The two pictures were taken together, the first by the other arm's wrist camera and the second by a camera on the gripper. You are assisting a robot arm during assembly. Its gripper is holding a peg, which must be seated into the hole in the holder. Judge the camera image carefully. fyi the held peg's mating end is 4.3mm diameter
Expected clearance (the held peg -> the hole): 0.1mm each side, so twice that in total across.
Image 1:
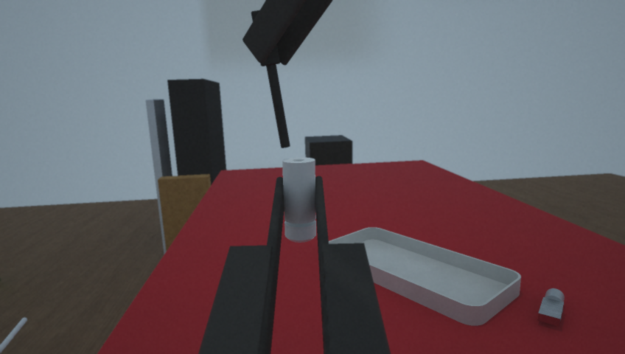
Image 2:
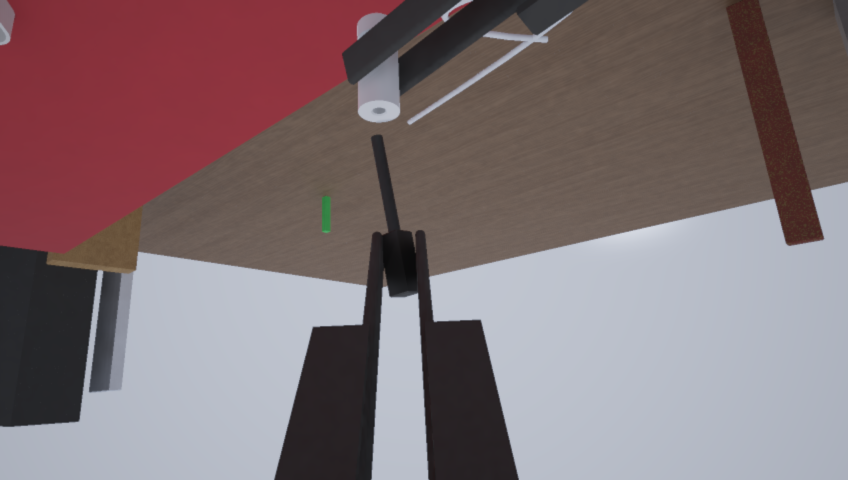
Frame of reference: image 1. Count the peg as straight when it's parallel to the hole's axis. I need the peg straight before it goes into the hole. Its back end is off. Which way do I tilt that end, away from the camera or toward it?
Away from the camera.
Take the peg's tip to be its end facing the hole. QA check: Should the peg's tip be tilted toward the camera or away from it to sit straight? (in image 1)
The tip should be tilted 4.7° toward the camera.
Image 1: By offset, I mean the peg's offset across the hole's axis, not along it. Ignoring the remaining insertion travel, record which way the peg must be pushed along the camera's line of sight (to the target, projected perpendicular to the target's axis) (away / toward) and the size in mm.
Toward, 6.6 mm
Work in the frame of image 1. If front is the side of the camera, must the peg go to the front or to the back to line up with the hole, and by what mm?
To the front, 6.6 mm.
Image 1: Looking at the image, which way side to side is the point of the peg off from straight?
Right
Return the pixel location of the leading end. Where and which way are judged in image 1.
(285, 146)
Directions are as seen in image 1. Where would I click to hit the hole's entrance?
(298, 160)
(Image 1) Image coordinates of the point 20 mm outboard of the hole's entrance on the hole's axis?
(297, 114)
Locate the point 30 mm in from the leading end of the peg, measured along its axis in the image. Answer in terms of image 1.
(273, 80)
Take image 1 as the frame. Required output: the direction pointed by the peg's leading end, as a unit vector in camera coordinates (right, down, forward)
[0.15, 0.94, 0.29]
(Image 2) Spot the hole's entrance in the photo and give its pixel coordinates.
(379, 111)
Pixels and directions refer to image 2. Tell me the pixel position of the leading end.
(376, 137)
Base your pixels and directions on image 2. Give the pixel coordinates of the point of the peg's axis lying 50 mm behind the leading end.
(402, 271)
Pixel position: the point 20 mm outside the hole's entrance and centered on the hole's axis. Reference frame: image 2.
(380, 164)
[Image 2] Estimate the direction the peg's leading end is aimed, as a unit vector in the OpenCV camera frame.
[-0.19, -0.96, 0.23]
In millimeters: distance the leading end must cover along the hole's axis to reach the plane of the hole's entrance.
5.2 mm
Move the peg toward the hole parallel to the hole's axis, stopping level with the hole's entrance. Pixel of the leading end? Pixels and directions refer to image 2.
(376, 124)
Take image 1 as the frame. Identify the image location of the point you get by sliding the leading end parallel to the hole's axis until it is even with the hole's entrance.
(285, 158)
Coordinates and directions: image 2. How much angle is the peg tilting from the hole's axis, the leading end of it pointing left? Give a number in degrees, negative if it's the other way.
8.7
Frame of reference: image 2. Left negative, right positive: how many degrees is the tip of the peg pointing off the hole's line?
-8.7°
